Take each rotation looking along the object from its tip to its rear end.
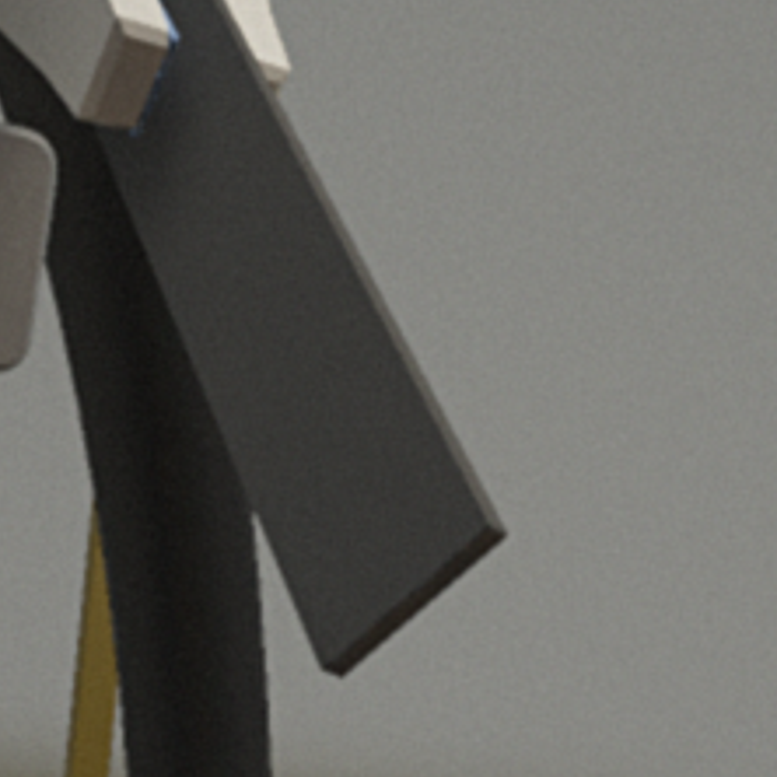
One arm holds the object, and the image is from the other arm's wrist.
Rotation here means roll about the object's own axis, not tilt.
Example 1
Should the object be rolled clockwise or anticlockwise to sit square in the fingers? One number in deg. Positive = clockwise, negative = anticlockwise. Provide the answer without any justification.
-20
